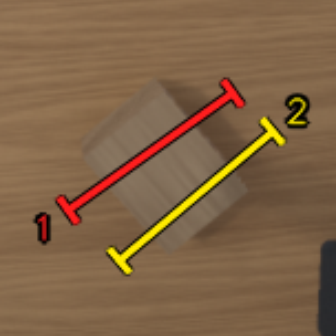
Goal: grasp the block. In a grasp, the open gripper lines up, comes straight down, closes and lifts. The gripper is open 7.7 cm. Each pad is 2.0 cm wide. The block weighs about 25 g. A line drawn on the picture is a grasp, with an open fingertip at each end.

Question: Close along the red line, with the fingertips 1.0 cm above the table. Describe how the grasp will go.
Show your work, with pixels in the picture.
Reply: Open fingertips: [68, 210] and [232, 93]
Way in: clear.
The fingers overlap it by 1.3 cm from their tips.
Width at the pads: 3.8 cm
Once gripped, the pads press on it head-on.
Weight: about 25 g
Center of mass: [161, 163], 0.6 cm horizontally from the middle of where it's gripped
The pads can hold that.
Answer: It's held firmly, and lifts cleanly.
